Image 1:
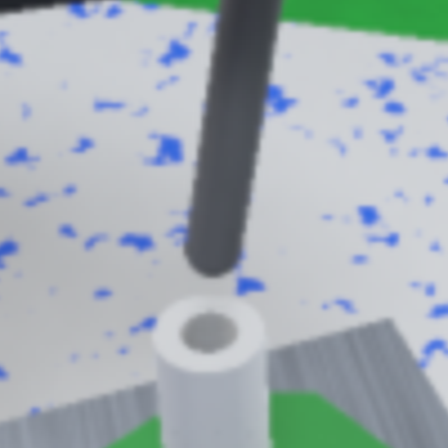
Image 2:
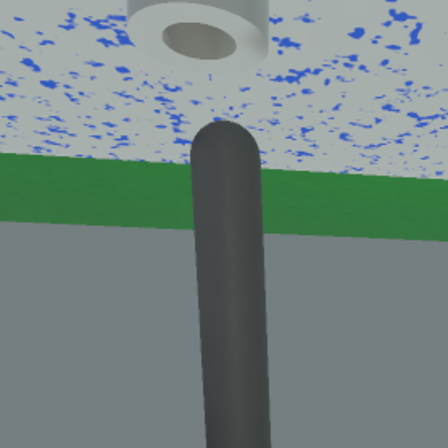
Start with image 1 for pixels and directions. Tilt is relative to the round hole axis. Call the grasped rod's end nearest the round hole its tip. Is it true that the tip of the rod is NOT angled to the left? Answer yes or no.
no

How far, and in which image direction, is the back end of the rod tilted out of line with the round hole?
9.4° to the right

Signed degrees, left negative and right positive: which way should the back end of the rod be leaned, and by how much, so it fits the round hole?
-9.4°

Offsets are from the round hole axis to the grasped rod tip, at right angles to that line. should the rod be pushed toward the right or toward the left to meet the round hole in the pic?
toward the left

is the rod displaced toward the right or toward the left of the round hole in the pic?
toward the right

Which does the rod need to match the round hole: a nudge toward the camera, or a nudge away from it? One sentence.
It needs a nudge toward the camera.
